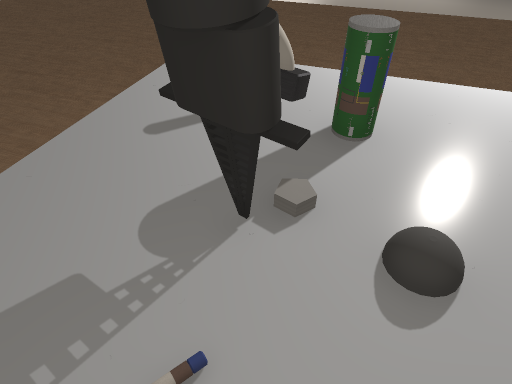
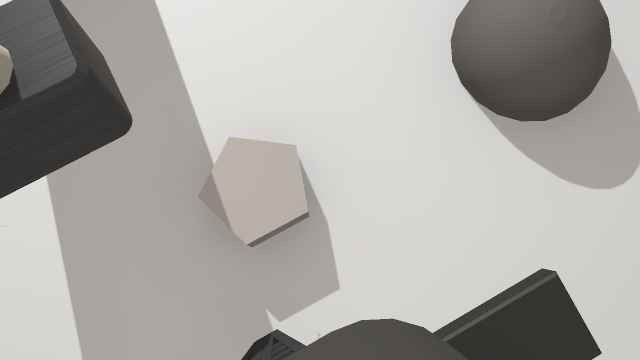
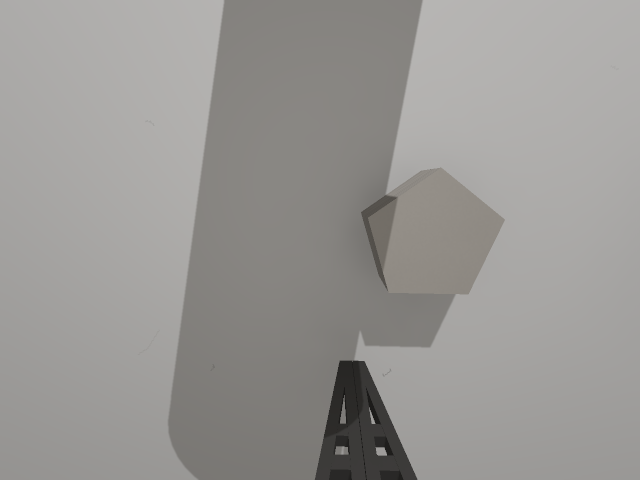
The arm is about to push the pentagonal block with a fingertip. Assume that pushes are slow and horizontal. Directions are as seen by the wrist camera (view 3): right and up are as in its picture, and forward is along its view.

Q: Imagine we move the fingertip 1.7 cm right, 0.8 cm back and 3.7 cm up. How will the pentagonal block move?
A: It slides along with almost no turn.

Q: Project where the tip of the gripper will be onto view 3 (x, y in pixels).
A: [403, 270]

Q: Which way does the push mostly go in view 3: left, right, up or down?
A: up

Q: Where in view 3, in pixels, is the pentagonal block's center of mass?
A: [424, 235]
